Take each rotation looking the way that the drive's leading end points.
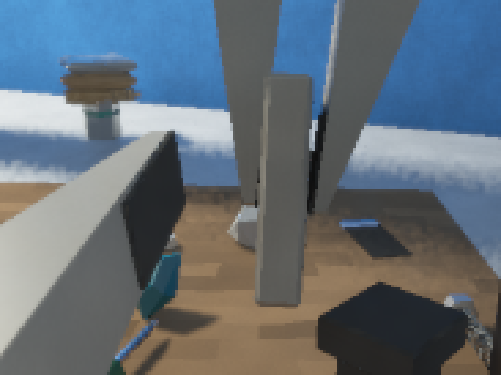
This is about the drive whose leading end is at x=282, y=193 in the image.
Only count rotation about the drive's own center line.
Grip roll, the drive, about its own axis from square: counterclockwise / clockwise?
Clockwise
